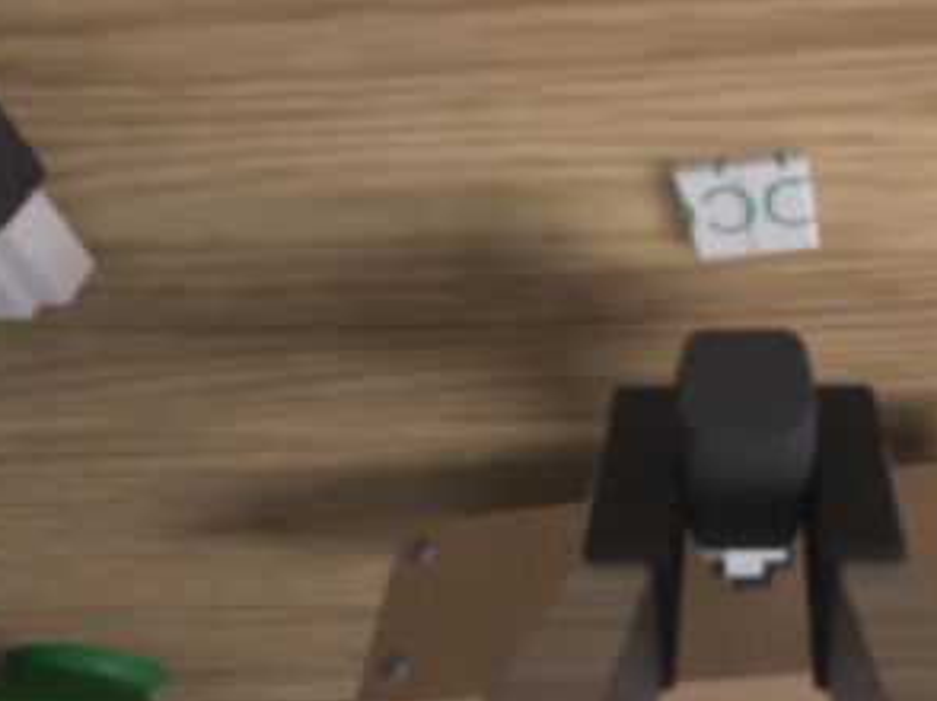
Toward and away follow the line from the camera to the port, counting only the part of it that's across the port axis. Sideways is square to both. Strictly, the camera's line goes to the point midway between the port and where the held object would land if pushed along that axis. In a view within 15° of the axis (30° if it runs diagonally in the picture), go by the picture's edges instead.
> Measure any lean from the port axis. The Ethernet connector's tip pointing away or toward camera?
away

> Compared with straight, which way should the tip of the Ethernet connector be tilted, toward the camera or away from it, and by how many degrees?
Toward the camera, 13°

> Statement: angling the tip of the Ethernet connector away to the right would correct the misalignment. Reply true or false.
true

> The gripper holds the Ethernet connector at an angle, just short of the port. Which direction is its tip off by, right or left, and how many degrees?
Left, 8 degrees
